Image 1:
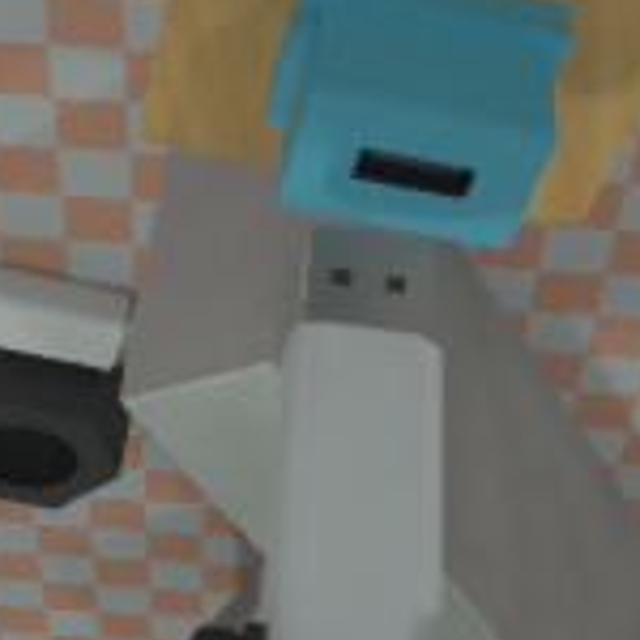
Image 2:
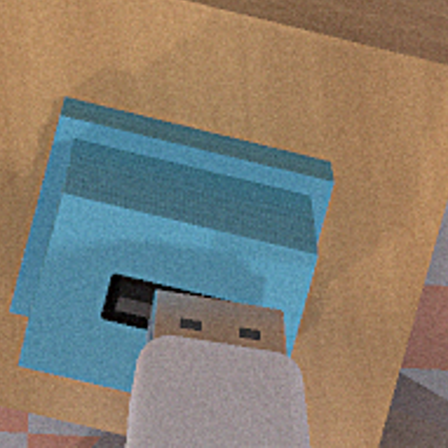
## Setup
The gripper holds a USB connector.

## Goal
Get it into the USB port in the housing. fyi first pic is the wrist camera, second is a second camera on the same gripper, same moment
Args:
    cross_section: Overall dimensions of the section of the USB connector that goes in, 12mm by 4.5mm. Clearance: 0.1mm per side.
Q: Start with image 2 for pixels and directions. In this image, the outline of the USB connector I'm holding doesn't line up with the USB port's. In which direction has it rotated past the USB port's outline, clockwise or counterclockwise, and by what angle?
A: Counterclockwise, 4.4°.

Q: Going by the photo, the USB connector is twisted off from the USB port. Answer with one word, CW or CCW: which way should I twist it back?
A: CW

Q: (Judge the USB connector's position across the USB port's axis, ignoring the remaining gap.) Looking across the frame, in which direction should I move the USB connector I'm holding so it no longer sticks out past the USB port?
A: To the left.

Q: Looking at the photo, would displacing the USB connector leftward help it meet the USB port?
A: Yes

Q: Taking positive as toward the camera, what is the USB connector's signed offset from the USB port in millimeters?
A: +2.7 mm

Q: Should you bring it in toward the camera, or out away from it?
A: Out away from it
